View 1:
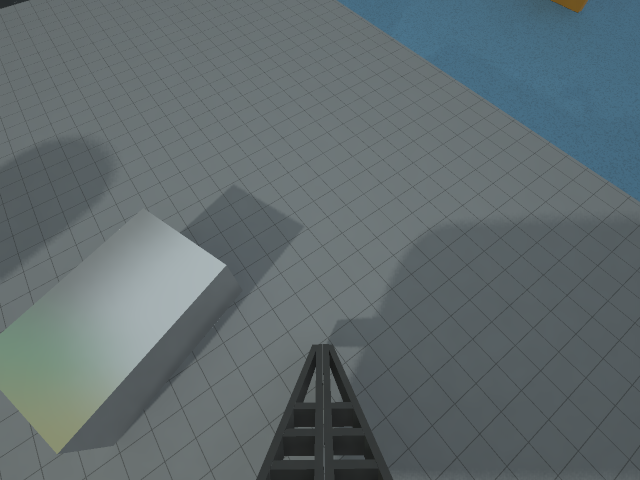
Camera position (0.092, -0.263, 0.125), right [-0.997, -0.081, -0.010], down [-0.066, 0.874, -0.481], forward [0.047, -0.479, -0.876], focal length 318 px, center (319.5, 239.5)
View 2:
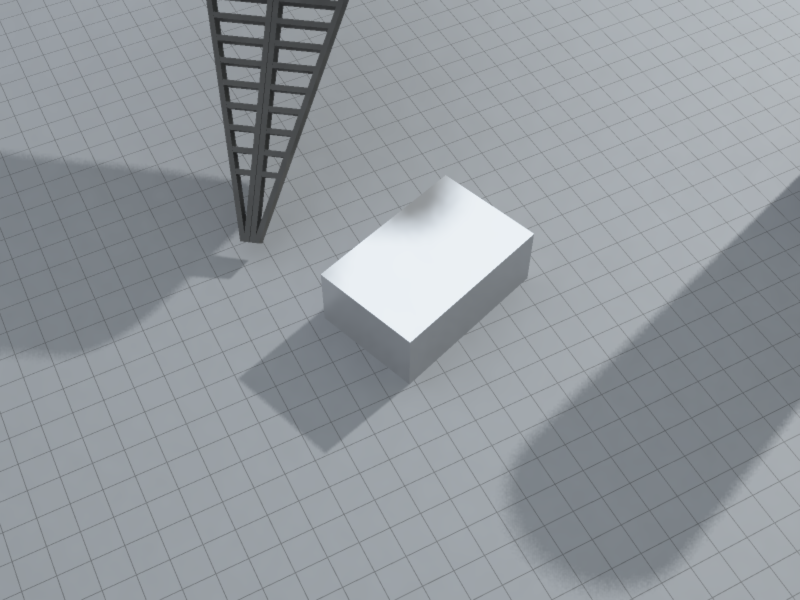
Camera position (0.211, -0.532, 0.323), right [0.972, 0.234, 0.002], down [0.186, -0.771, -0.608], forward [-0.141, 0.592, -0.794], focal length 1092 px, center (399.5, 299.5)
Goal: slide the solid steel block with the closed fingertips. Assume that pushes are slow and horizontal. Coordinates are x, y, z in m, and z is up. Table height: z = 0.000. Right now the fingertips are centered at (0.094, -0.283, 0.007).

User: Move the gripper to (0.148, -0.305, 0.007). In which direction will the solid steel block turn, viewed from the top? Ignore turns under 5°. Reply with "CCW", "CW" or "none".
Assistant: CCW

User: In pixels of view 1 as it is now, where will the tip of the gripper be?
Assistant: (190, 281)

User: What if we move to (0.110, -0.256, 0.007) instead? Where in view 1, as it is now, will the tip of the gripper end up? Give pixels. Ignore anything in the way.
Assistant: (265, 433)

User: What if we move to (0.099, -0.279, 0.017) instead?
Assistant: (305, 355)
